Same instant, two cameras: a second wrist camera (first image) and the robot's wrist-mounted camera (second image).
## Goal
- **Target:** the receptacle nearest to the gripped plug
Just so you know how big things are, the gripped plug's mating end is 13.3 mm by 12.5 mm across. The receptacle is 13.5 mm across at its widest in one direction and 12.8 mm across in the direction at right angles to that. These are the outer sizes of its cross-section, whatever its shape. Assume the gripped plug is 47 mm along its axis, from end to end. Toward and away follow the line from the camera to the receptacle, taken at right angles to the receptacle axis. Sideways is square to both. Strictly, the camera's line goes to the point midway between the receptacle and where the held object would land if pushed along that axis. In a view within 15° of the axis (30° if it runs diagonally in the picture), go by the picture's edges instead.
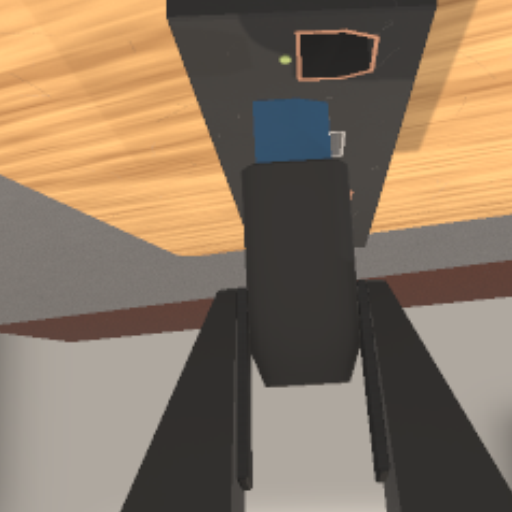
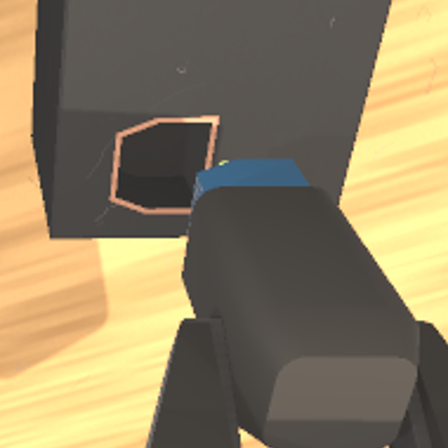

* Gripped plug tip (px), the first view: [291, 116]
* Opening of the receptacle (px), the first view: [336, 56]
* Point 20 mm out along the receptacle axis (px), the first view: [341, 161]
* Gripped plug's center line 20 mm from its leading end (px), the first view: [298, 225]
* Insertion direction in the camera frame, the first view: [-0.03, -0.99, 0.16]
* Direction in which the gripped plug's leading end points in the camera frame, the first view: [-0.06, -0.99, 0.12]
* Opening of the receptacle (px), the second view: [161, 167]
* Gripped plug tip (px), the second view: [236, 204]
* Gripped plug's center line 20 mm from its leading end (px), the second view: [272, 274]
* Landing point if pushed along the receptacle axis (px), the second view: [218, 168]
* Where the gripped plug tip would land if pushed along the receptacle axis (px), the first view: [289, 57]
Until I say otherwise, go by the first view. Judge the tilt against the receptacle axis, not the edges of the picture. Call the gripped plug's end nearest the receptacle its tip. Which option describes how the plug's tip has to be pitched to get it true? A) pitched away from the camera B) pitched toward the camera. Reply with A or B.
A
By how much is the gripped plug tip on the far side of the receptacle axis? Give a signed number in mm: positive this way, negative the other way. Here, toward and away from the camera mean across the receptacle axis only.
0
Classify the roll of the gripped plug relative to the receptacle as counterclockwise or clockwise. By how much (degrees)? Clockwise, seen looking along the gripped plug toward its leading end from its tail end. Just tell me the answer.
0°
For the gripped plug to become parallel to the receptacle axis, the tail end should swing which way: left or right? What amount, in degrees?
1° left
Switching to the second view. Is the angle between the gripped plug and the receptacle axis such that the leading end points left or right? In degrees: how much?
0°
